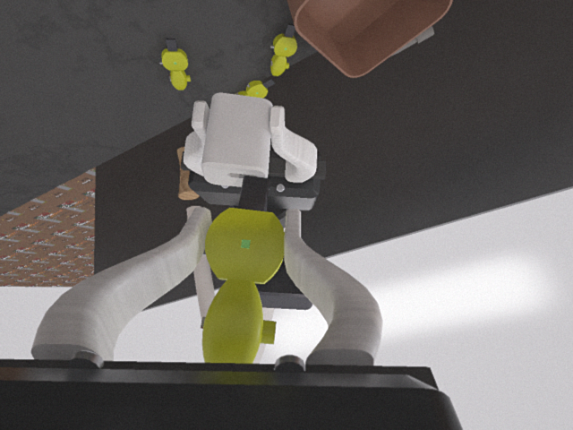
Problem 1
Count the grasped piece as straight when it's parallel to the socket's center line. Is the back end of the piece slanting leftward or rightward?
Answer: It slants leftward.

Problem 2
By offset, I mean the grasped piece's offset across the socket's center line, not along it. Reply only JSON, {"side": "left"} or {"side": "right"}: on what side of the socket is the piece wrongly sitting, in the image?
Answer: {"side": "right"}

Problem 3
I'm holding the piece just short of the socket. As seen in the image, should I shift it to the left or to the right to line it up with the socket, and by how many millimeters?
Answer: To the left, 5.6 mm

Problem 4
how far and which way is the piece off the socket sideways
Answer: 5.6 mm right

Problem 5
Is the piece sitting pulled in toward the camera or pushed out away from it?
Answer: Pulled in toward the camera, 4.1 mm.

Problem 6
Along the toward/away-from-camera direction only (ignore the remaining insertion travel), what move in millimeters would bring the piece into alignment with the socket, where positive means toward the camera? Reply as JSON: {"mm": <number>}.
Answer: {"mm": -4.1}

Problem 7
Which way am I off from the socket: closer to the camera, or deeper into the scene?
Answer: Closer to the camera.
